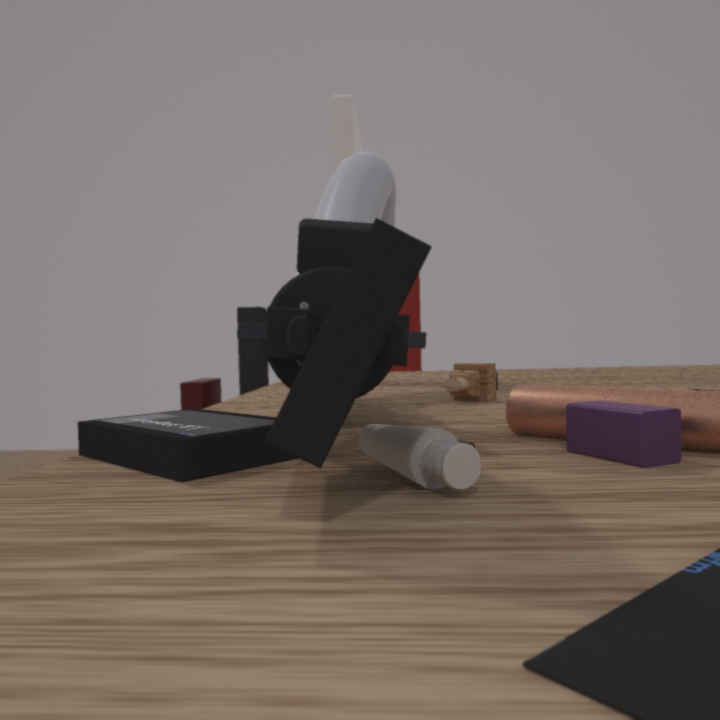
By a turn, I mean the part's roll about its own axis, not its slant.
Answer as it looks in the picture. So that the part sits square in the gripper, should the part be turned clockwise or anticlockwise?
anticlockwise

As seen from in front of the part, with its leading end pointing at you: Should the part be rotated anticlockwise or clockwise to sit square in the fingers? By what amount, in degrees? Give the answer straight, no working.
anticlockwise, 24°

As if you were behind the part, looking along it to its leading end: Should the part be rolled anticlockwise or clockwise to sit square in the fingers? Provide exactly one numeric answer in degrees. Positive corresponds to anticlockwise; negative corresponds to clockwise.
-24

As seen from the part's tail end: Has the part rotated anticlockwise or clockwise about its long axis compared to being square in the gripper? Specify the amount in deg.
anticlockwise, 24°
